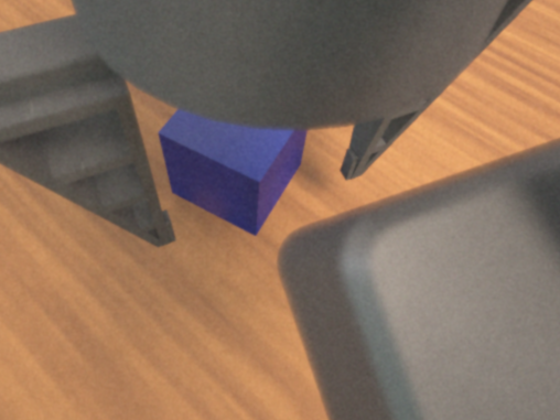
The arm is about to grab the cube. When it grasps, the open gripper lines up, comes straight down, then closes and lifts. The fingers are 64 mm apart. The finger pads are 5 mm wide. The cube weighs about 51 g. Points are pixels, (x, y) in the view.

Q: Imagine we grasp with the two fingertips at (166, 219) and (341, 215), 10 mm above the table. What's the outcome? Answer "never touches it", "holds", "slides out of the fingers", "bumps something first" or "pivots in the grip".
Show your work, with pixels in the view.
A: Way in: clear.
The fingers overlap it by 29 mm from their tips.
They meet a corner or a slope.
That's too steep for friction to hold.
Answer: slides out of the fingers
